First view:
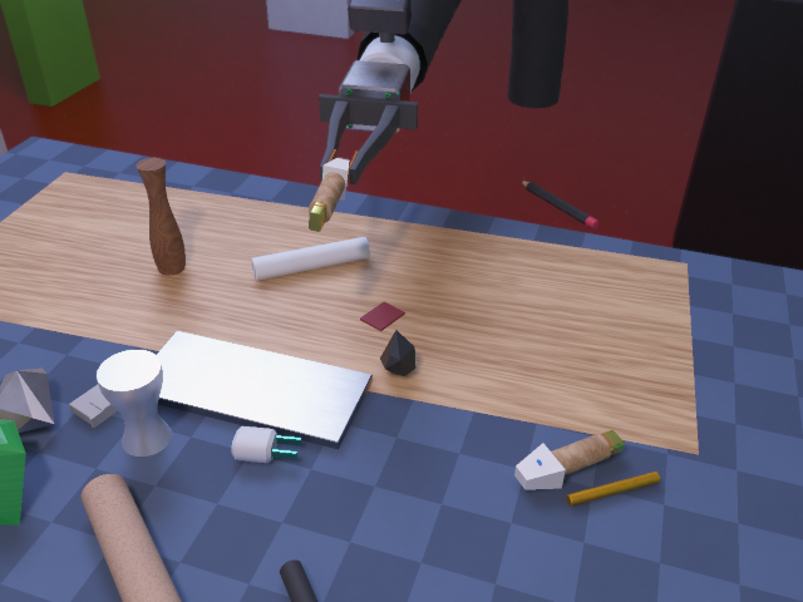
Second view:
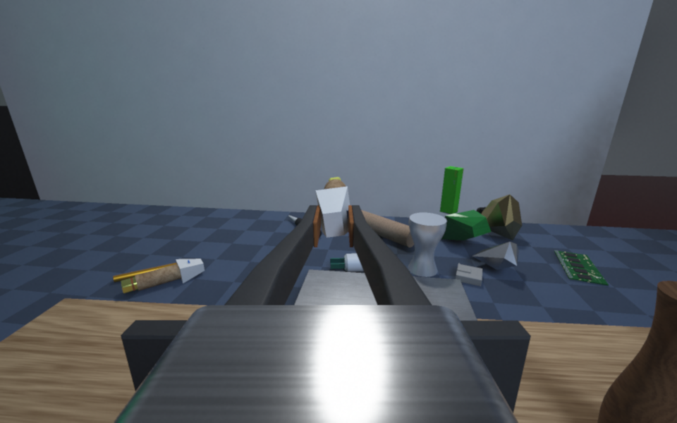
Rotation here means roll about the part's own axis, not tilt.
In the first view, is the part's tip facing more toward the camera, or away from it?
toward

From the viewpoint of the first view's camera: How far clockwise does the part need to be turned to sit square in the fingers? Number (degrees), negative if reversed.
-7
